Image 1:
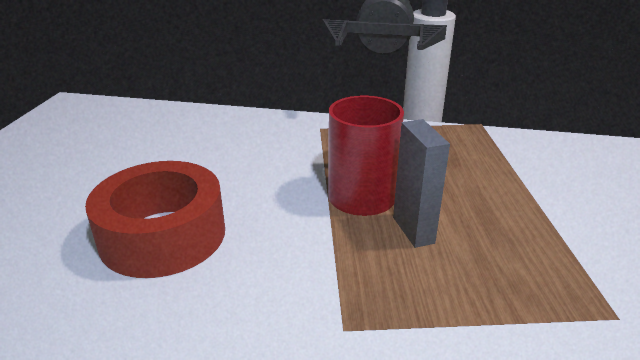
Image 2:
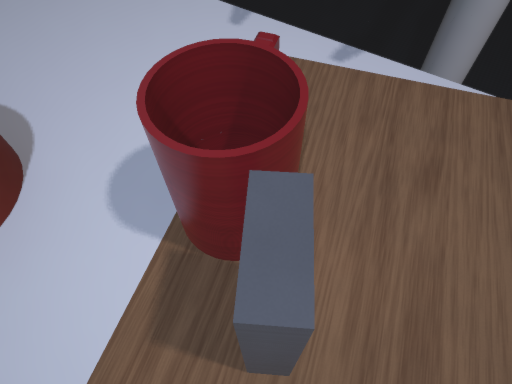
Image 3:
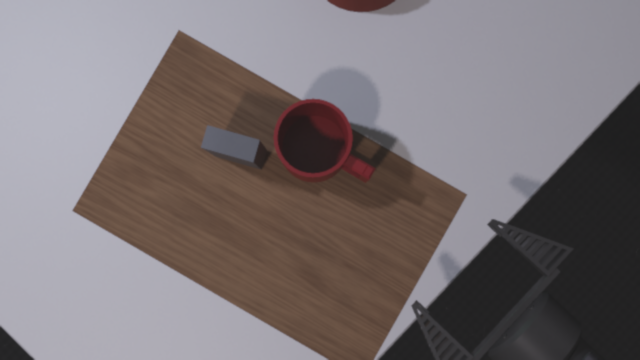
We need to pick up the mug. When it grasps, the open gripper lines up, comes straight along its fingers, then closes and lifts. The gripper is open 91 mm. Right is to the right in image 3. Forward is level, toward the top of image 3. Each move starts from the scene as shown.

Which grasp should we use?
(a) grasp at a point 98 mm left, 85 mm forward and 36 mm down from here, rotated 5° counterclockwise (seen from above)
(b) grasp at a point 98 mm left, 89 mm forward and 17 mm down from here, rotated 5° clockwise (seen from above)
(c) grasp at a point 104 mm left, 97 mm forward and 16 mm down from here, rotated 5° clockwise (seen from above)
(a)

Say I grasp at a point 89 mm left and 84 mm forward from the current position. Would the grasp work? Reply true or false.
false

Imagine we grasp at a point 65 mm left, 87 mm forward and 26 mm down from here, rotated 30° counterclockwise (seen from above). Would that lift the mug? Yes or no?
No
